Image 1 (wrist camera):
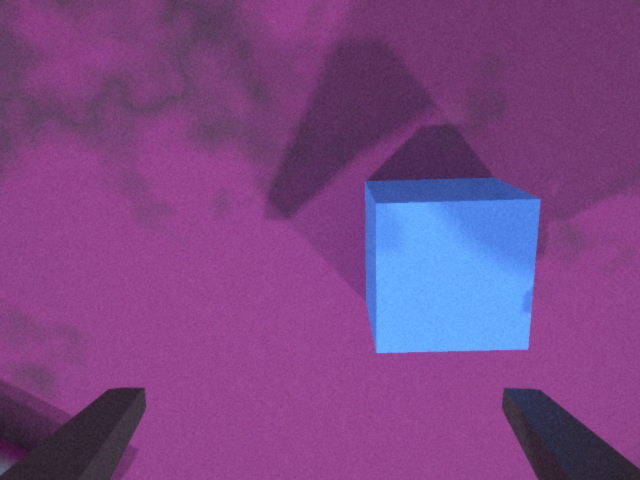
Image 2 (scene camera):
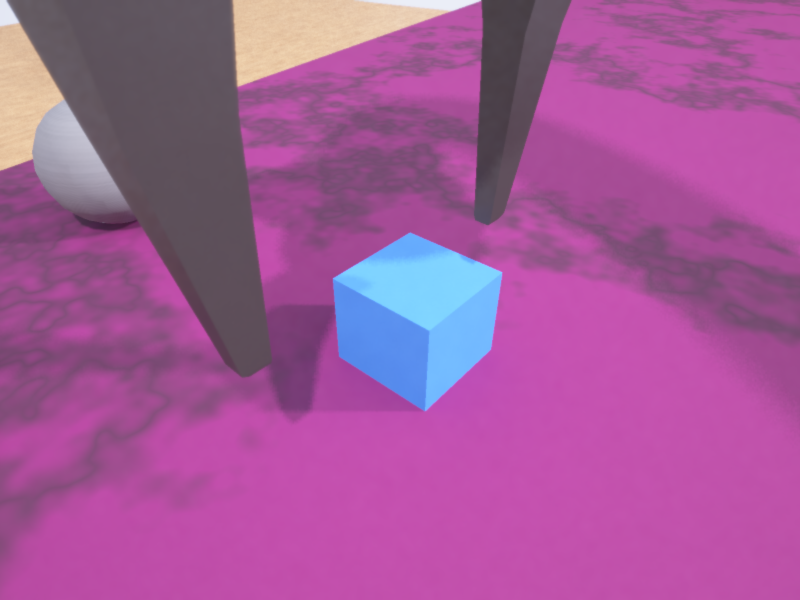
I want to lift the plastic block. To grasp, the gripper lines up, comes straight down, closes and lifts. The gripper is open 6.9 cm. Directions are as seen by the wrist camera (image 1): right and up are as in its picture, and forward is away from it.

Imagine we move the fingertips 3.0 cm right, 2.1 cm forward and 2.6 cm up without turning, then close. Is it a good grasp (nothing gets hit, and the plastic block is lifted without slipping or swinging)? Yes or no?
Yes

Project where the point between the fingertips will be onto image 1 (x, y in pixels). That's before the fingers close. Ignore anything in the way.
[452, 259]

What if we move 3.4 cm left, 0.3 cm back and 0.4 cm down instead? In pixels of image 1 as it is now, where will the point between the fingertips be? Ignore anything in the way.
[142, 422]

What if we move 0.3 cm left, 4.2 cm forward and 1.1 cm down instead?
[312, 390]

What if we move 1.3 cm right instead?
[389, 397]

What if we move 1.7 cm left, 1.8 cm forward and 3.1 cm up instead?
[248, 239]
